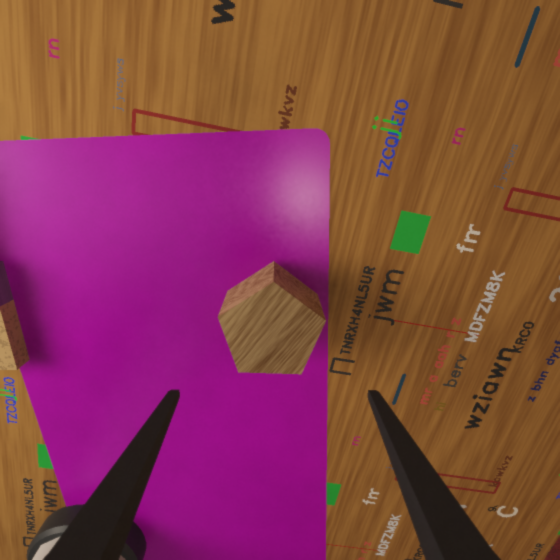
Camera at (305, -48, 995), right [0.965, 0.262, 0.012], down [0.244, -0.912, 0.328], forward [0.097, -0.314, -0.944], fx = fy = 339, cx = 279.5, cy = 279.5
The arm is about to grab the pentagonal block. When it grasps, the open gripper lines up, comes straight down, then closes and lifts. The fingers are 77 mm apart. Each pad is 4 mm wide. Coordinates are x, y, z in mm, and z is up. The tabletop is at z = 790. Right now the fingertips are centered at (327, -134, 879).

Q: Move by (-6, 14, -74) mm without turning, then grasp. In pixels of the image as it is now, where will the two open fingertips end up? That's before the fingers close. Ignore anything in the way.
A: (207, 291) and (335, 292)

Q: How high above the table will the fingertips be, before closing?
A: 15 mm

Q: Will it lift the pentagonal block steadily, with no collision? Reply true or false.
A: false

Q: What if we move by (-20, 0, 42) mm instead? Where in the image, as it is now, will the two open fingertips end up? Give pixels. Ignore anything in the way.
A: (71, 473) and (341, 473)

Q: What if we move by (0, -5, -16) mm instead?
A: (187, 378) and (355, 379)

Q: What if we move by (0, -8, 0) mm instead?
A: (177, 407) and (362, 407)

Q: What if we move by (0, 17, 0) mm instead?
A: (187, 357) and (382, 358)

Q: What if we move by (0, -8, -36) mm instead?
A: (195, 360) and (344, 360)

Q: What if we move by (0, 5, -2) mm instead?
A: (182, 378) and (370, 379)

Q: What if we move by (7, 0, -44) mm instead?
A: (214, 342) and (358, 342)

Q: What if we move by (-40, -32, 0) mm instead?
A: (72, 432) and (253, 432)
